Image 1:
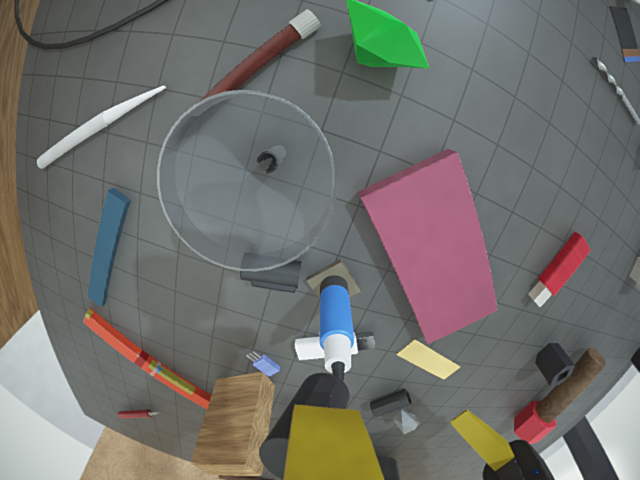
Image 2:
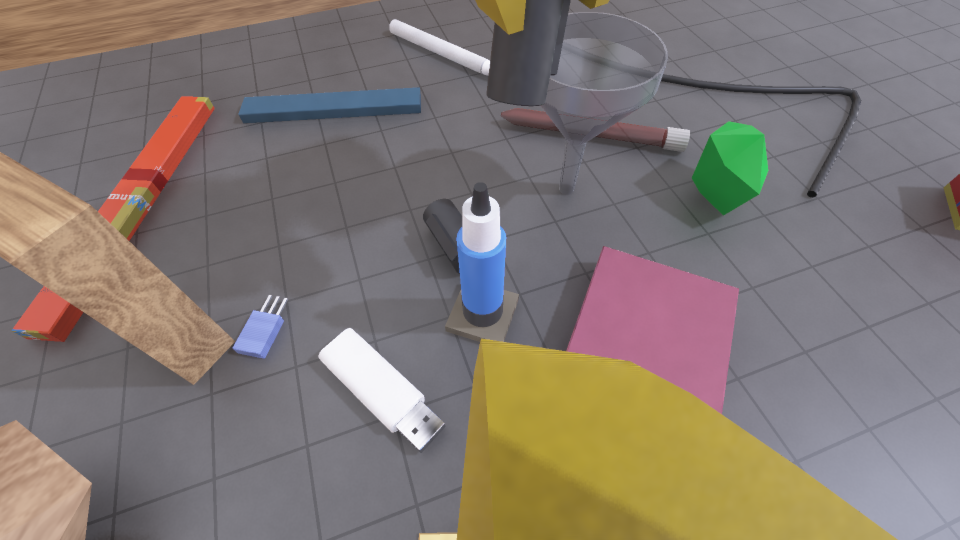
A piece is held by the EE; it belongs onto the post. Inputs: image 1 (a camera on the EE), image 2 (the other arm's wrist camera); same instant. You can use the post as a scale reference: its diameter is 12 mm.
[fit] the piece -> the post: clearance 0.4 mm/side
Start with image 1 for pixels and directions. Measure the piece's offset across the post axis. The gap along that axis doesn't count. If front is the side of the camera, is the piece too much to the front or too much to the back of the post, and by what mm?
Too much to the front, 16.7 mm.

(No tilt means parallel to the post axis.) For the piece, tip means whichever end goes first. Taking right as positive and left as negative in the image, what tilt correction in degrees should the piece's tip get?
-13°

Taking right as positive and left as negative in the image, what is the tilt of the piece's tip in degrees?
13°

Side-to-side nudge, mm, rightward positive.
4.8 mm

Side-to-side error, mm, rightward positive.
-4.8 mm

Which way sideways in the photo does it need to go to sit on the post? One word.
right

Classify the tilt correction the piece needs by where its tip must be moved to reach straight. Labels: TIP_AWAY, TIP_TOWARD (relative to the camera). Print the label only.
TIP_TOWARD

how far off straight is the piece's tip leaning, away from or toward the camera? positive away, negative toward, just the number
+22°

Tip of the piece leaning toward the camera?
No
